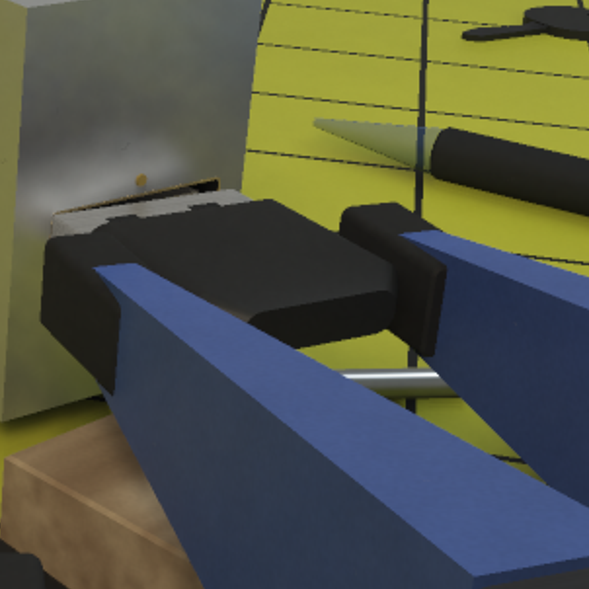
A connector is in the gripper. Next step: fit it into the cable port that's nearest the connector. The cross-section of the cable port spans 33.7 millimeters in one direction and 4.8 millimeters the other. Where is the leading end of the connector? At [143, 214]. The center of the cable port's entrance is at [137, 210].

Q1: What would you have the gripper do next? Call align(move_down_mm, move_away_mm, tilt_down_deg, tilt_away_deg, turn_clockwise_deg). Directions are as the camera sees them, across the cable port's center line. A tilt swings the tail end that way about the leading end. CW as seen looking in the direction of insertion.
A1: align(-0.1, 1.0, -3, 8, 0)
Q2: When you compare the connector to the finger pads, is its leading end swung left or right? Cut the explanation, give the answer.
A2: left
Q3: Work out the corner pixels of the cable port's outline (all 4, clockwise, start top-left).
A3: [54, 215], [218, 178], [215, 206], [51, 244]
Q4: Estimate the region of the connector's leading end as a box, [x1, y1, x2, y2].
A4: [49, 187, 234, 241]
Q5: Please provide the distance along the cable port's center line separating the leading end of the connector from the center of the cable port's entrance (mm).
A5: 2.6
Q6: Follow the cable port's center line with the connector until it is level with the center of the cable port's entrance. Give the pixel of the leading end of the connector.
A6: [133, 209]
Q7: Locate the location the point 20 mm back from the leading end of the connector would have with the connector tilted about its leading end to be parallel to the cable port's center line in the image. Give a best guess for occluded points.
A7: [231, 257]
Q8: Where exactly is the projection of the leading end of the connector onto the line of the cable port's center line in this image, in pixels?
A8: [148, 216]
